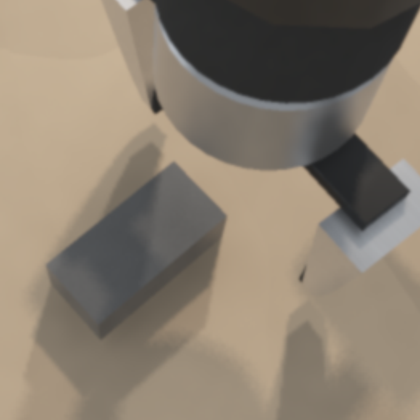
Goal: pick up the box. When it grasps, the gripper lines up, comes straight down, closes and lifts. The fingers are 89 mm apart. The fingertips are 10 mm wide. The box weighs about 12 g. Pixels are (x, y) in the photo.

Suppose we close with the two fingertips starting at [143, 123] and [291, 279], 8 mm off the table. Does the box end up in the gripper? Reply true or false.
false
